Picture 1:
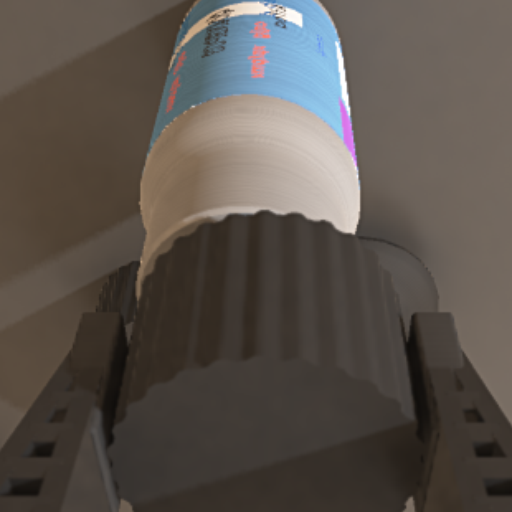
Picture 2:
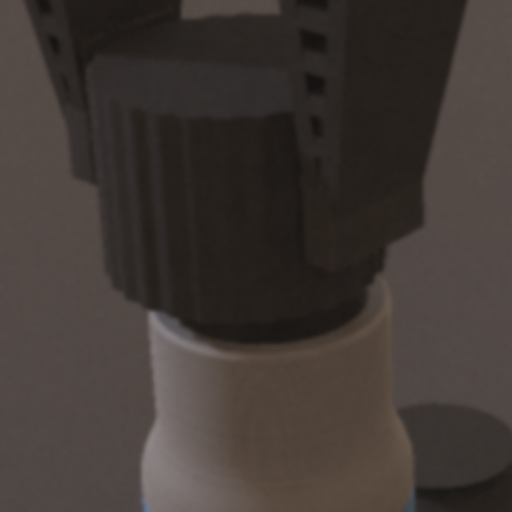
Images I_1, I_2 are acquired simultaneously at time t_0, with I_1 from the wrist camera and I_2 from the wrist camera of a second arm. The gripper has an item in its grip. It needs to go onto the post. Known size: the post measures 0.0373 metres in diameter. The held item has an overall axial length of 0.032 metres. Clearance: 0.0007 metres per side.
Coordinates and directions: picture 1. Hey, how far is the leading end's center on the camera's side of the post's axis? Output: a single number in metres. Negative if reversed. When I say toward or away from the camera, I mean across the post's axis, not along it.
0.000
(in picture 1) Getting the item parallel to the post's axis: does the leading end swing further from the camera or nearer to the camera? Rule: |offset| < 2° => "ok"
ok
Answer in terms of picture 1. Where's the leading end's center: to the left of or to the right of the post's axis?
right
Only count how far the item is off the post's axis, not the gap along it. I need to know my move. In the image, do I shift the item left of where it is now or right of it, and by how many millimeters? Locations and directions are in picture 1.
Left of it, 4 mm
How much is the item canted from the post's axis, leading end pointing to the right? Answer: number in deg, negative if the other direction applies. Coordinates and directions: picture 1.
0
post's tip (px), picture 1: (245, 302)
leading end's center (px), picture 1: (269, 322)
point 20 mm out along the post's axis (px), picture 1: (240, 384)
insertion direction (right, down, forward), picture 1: [0.00, -0.69, 0.73]
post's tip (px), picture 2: (269, 296)
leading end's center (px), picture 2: (246, 257)
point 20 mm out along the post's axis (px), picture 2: (263, 177)
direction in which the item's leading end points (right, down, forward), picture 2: [0.03, 0.88, 0.48]
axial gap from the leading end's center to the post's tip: 0.006 m
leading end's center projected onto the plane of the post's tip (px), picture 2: (248, 289)
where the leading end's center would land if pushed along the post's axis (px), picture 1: (269, 301)
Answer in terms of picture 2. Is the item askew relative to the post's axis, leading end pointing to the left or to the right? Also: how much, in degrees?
0°
